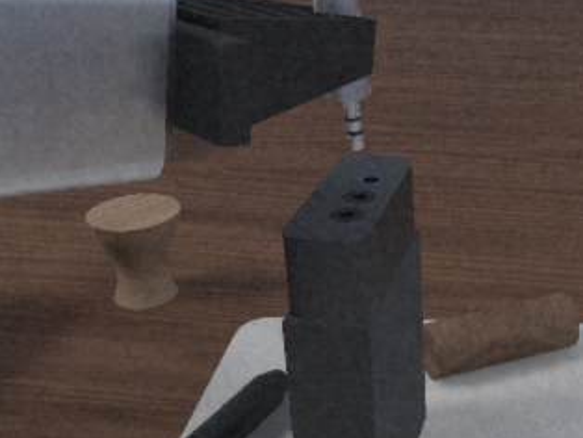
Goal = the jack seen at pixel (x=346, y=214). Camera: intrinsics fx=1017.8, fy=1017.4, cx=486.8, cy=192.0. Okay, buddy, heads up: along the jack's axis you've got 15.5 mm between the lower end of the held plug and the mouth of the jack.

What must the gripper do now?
Swing the held plug's back end 5 degrees to the right and 4 degrees away from the viewer, pivoting on its tip. Shift the held plug 3 mm to the left and 3 mm toward the viewer. Then guide it straight in.
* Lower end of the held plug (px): [357, 149]
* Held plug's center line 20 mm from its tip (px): [345, 69]
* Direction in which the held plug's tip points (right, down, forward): [0.08, 0.88, 0.46]
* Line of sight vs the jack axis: 66 degrees
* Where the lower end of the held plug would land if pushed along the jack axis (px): [361, 209]
